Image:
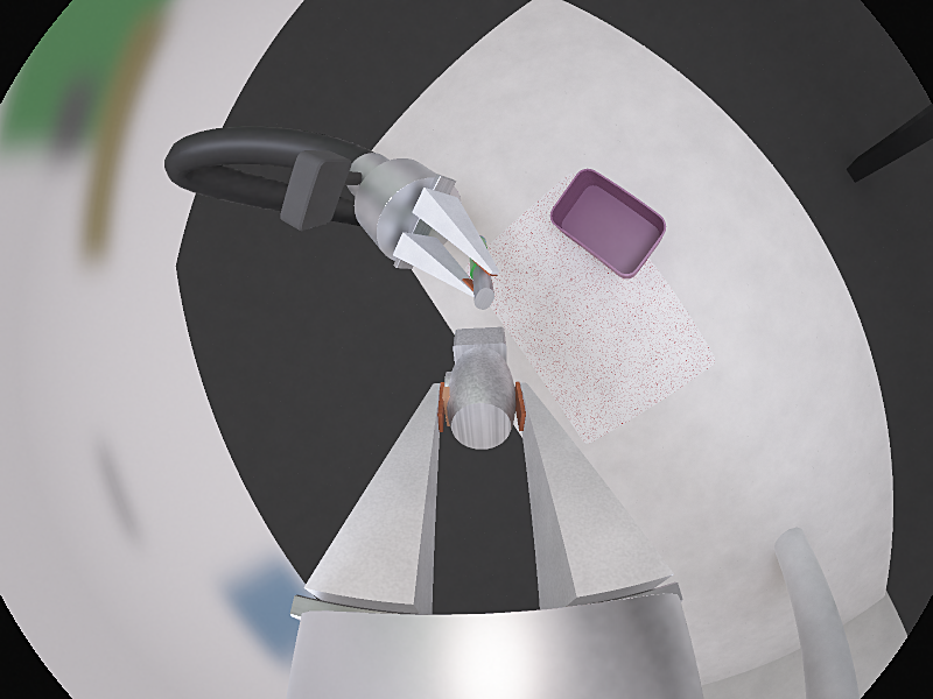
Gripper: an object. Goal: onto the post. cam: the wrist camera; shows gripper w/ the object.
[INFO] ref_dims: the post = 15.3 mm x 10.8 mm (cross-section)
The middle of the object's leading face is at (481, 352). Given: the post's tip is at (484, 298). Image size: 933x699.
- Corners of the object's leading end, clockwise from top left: (454, 328), (504, 326), (505, 373), (460, 375)
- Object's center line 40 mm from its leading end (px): (481, 410)
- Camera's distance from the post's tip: 20.4 cm
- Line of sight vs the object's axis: 34 deg
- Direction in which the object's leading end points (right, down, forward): [0.04, -0.55, 0.83]
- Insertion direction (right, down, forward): [0.00, -0.55, 0.84]
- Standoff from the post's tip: 55 mm
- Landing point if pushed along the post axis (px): (477, 302)
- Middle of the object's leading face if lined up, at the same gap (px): (490, 347)
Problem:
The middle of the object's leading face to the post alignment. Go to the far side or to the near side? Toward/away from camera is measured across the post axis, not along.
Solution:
Near side
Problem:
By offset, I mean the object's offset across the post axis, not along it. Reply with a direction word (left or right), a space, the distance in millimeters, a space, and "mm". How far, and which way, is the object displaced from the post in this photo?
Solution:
left 5 mm
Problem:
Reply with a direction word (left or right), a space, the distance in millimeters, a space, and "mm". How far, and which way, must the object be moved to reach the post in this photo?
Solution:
right 5 mm
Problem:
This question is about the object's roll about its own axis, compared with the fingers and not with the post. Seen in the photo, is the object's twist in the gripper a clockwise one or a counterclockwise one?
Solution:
It's a counterclockwise twist.
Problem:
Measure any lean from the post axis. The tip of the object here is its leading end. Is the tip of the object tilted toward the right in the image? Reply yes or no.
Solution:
yes
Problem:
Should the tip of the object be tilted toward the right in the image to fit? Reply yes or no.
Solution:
no
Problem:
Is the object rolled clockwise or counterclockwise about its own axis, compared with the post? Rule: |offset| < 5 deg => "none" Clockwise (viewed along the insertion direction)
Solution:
Counterclockwise
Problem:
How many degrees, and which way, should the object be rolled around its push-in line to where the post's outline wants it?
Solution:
29° clockwise.
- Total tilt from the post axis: 2 deg
